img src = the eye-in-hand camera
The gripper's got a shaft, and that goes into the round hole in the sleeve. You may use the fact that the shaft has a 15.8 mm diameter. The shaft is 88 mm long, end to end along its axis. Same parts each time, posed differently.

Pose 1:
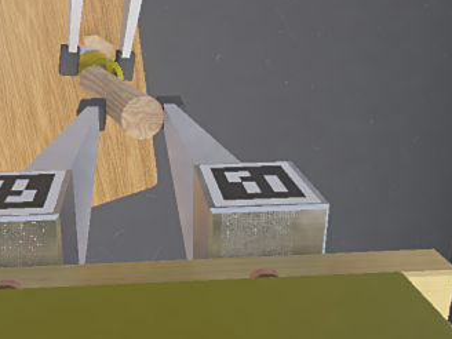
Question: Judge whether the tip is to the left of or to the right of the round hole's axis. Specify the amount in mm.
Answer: left, 5 mm

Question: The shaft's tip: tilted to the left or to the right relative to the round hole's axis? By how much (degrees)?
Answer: left, 2 degrees

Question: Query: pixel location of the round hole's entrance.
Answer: (103, 78)

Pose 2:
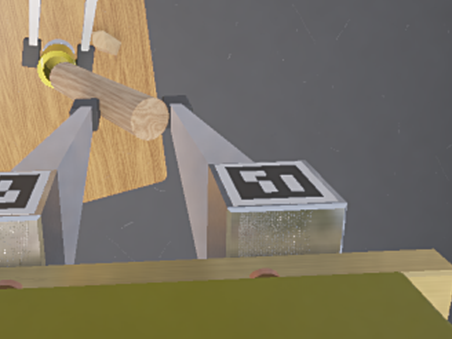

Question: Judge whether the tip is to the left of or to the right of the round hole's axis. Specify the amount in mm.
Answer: right, 4 mm

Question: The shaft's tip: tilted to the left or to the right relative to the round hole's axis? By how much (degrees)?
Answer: left, 20 degrees

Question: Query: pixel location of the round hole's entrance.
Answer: (57, 69)

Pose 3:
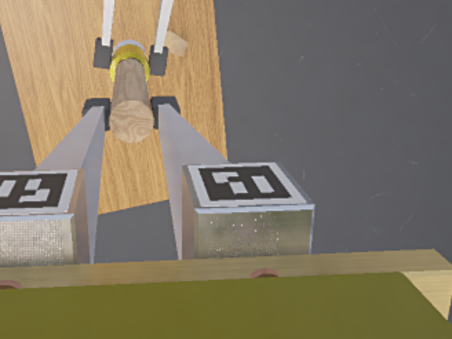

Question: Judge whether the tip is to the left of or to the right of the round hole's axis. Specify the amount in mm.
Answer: 0 mm

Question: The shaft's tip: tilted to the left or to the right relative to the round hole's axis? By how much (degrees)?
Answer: 0 degrees

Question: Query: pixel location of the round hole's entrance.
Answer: (129, 71)

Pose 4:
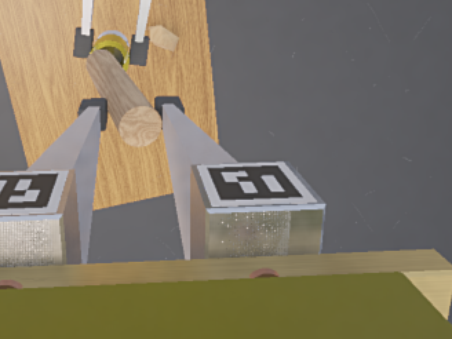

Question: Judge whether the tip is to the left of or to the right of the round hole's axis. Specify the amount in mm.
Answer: left, 4 mm

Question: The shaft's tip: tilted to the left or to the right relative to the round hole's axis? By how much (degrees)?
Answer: left, 12 degrees

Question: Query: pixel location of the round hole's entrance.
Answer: (109, 60)

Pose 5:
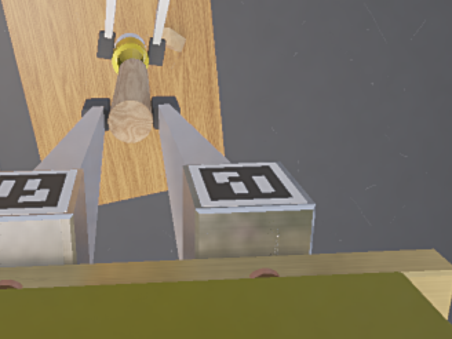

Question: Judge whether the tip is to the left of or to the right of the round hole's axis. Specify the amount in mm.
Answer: right, 1 mm

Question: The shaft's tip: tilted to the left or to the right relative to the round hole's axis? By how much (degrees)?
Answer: right, 1 degree

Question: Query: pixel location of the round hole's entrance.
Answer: (130, 61)

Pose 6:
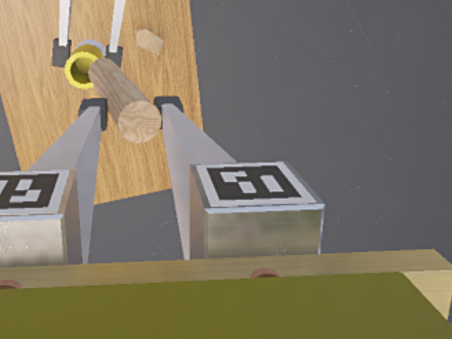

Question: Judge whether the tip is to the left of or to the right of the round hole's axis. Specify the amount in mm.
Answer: right, 12 mm

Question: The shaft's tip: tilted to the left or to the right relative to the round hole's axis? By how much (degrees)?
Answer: left, 11 degrees

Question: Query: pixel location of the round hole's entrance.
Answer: (83, 70)

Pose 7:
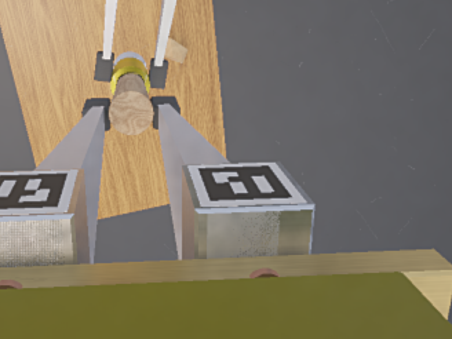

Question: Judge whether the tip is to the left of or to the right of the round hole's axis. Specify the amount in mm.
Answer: 0 mm

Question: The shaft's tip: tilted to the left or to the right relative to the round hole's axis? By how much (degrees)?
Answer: 0 degrees

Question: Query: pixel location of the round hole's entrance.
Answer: (130, 85)

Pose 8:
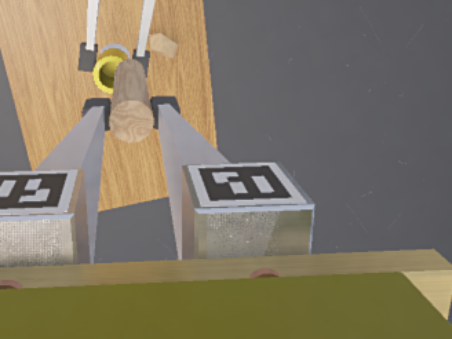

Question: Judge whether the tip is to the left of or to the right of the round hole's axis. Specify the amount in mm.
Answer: right, 10 mm

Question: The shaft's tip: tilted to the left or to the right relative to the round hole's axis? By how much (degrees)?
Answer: 0 degrees

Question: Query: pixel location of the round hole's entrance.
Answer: (112, 75)
